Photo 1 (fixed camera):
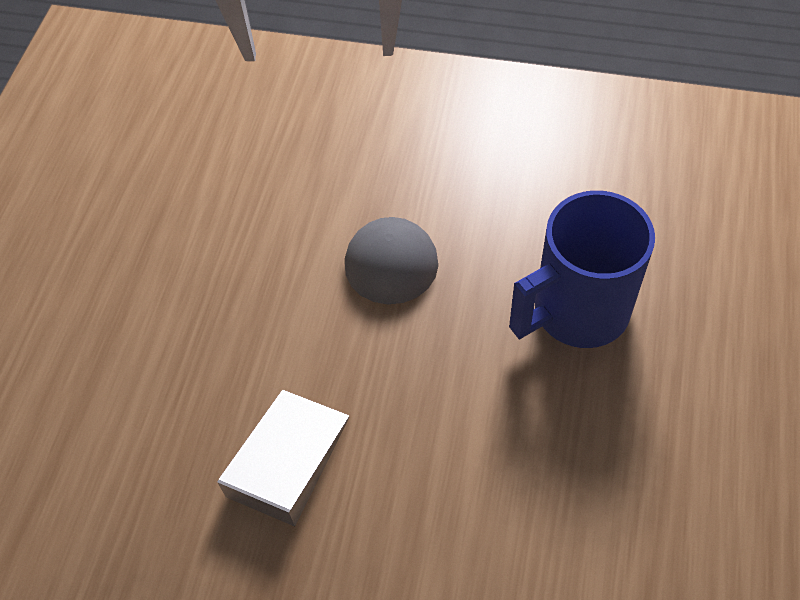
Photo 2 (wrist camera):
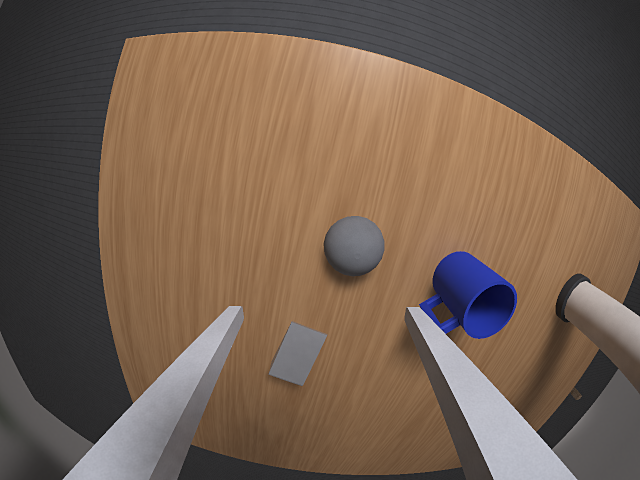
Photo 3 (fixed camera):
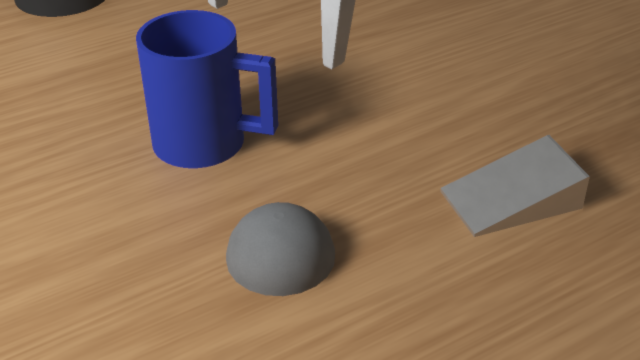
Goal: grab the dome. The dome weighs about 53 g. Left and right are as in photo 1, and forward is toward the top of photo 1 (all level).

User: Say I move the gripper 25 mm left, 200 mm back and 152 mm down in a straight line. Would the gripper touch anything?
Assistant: No
